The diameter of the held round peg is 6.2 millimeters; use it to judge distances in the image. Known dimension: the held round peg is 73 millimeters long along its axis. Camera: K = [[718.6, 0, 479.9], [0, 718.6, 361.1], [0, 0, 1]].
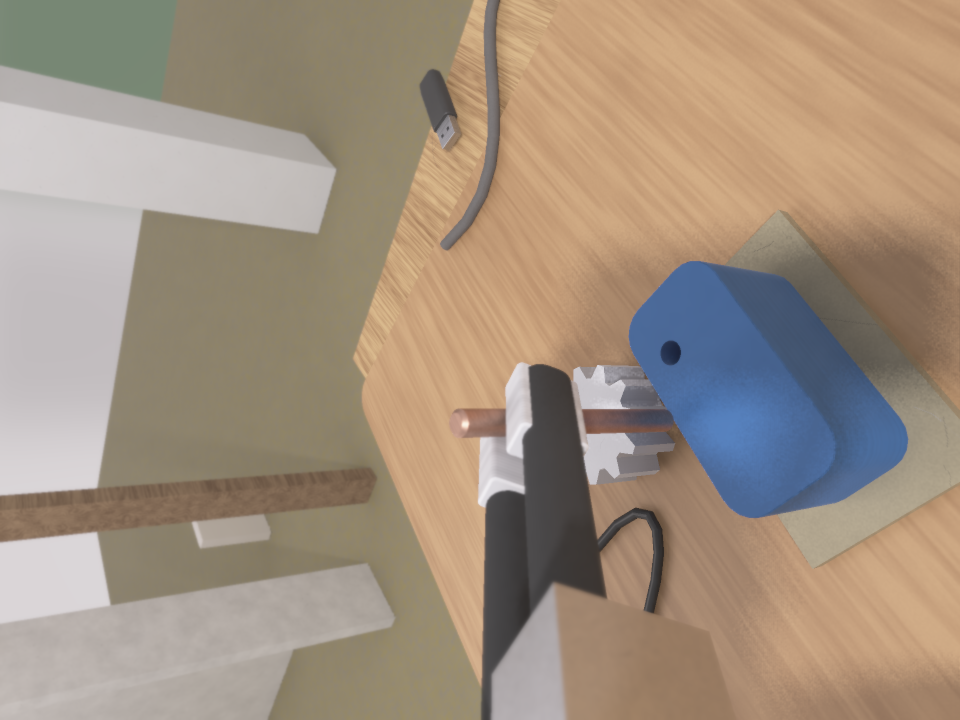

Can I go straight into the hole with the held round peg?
Not yet. Tilt the held round peg's rear end 3° farther from the camera, pivoting on its leading end. Shift the held round peg 18.7 mm up in the image and 1.3 mm farther from the camera. Then guide it straight in.
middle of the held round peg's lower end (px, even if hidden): (665, 420)
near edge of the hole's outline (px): (680, 352)
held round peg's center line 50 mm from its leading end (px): (535, 422)
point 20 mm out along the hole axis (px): (622, 350)
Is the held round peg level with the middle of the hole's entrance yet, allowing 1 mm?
no
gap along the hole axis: 3.8 mm
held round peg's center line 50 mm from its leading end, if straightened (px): (528, 426)
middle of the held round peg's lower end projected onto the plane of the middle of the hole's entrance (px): (674, 420)
